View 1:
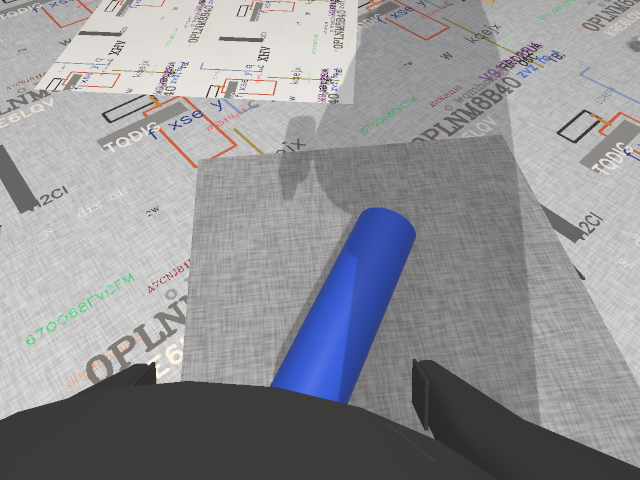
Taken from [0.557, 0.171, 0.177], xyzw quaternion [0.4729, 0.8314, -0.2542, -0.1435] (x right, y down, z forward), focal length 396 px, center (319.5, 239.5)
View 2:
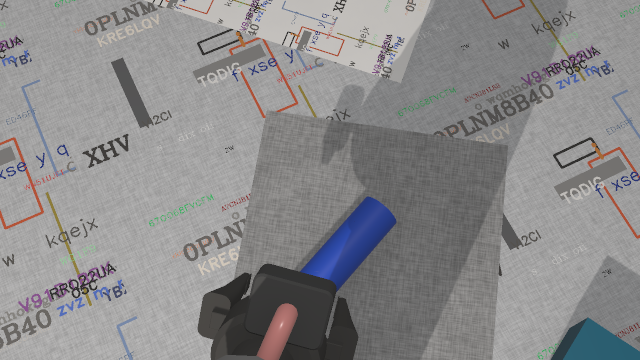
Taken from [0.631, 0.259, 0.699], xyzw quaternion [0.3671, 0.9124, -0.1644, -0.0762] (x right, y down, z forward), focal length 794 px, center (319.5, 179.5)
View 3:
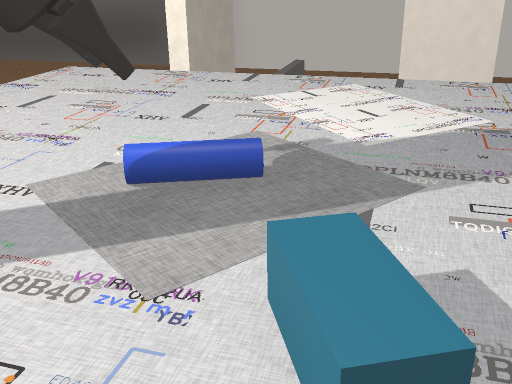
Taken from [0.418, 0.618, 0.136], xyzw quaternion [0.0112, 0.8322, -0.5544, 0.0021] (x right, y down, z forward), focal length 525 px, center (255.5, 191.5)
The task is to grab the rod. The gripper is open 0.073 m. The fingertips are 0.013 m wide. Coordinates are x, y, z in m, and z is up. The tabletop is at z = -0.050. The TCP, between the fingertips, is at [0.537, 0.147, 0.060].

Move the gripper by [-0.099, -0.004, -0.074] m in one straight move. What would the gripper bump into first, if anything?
Nothing
